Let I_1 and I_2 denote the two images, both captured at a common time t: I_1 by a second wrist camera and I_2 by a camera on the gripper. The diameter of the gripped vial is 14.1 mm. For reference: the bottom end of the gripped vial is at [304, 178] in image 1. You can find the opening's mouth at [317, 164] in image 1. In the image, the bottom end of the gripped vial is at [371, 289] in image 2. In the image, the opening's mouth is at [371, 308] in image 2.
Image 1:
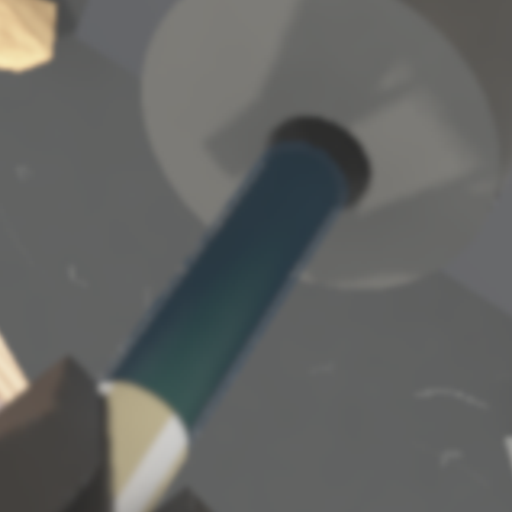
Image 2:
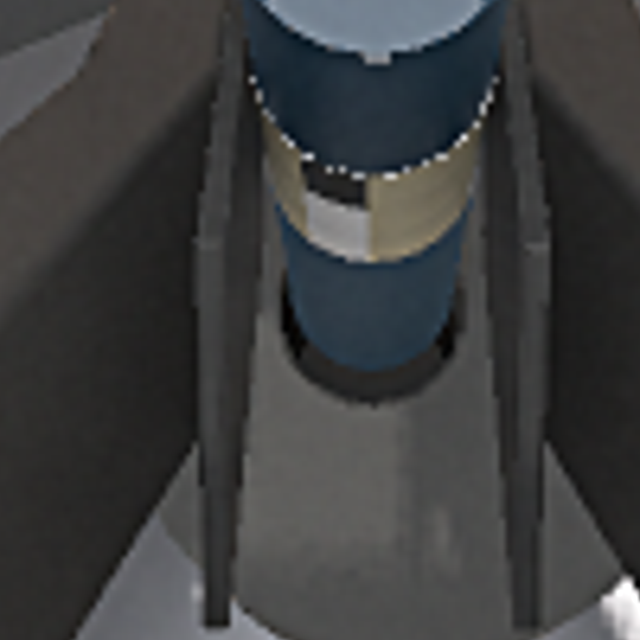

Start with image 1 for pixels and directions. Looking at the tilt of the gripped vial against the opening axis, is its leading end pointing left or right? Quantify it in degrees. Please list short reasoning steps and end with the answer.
Leading end at [304, 178]
50 mm back along its center line: [149, 405]
If it were straight, that would be at [150, 405]
The difference has a component of 0.7 px left
At about 8.13 px/mm, that's 0.7 / 8.13 = 0.1 mm
Its back end leans asin(0.1 / 50) = 0° that way
=> 0°

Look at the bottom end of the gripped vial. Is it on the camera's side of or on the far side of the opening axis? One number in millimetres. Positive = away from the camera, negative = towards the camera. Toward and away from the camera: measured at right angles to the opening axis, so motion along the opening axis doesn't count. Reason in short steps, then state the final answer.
Leading end at [304, 178], opening at [317, 164]
Gap along the axis ≈ 3.0 mm
Pushed straight in, it lands at [311, 167]
Its miss has a component of 5.5 px away from the camera
Scale that way ≈ 5.21 px/mm
Offset = 5.5 / 5.21 = 1.1 mm
=> +1.1
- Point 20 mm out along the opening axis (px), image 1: [263, 245]
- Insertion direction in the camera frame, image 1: [0.48, -0.62, 0.62]
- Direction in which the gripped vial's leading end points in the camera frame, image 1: [0.48, -0.62, 0.62]
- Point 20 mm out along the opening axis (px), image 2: [371, 269]
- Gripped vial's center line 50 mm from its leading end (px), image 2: [373, 168]
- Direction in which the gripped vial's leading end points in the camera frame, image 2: [-0.01, 0.37, 0.93]
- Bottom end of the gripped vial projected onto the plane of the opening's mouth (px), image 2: [371, 295]

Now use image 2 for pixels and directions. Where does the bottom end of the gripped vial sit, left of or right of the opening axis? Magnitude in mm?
0.0 mm
